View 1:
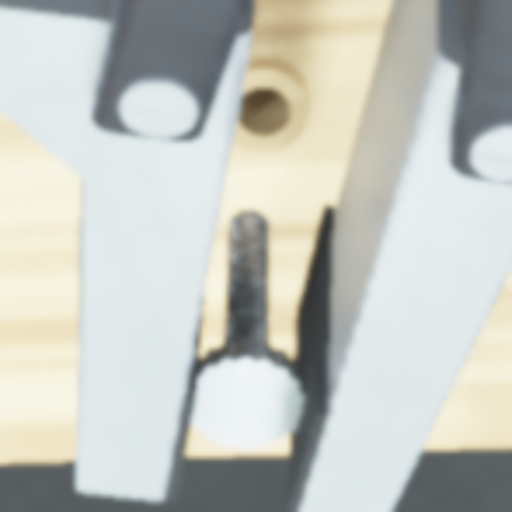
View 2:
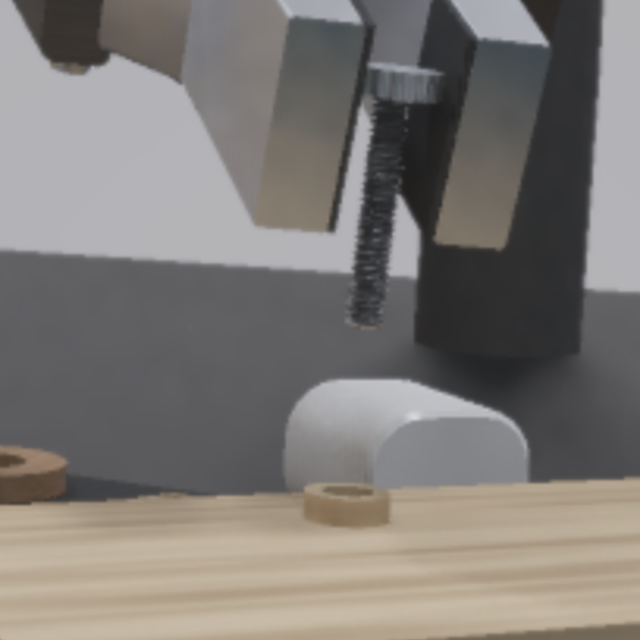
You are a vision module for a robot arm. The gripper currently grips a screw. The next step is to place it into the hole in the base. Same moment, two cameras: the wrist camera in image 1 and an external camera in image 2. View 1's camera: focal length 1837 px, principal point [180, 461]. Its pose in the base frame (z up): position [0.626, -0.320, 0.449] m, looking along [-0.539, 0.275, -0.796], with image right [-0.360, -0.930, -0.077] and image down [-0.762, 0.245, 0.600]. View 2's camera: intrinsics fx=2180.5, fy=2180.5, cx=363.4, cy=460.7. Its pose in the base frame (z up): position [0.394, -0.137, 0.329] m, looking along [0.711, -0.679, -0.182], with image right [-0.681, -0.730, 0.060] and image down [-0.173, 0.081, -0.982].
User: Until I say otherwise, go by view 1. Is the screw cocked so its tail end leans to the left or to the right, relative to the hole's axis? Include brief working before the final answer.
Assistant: Leading end at [249, 225]
20 mm back along its center line: [246, 363]
If it were straight, that would be at [237, 346]
The difference has a component of 10.2 px to the right
At about 12.13 px/mm, that's 10.2 / 12.13 = 0.8 mm
Its tail end leans asin(0.8 / 20) = 2° that way, so its leading end points to the left
So: Right

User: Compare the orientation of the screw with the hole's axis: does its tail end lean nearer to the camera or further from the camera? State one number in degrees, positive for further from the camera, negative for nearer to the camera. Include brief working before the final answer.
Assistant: Leading end at [249, 225]
20 mm back along its center line: [246, 363]
If it were straight, that would be at [237, 346]
The difference has a component of 16.4 px further from the camera
At about 10.1 px/mm, that's 16.4 / 10.1 = 1.6 mm
Its tail end leans asin(1.6 / 20) = 5° that way, so its leading end points nearer to the camera
So: 5

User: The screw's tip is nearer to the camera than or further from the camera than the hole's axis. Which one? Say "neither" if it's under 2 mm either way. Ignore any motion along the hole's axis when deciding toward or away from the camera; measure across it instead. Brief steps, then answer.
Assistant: View 1: leading end at [249, 225], hole at [263, 111]
View 2: leading end at [363, 325], hole at [347, 491]
Let g be the gap along the axis, d the offset away from view 1's camera, and s the offset to the right in view 1
s ≈ -0.4 mm
In view 1 it looks 10.2 mm out along the axis: 0.44 g + 0.9 d = 10.2
In view 2 it looks 16.6 mm out along the axis: 0.98 g - 0.19 d + 0.06 s = 16.6
Solving: g = 17.5 mm, d = 2.8 mm
So: Further

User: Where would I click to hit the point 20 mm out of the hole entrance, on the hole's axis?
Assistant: [254, 212]

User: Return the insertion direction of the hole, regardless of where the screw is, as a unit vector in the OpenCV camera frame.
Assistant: [0.08, -0.60, 0.80]

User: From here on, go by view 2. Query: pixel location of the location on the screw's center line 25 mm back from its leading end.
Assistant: [395, 72]

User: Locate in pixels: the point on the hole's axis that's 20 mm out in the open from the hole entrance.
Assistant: [359, 296]

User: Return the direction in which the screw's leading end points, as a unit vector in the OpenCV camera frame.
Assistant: [-0.13, 0.96, 0.24]

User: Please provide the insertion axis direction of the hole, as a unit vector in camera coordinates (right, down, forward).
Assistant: [-0.06, 0.98, 0.18]

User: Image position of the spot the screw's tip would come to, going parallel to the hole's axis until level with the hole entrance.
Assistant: [352, 496]

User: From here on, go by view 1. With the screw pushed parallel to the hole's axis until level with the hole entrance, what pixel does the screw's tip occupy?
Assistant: [257, 137]
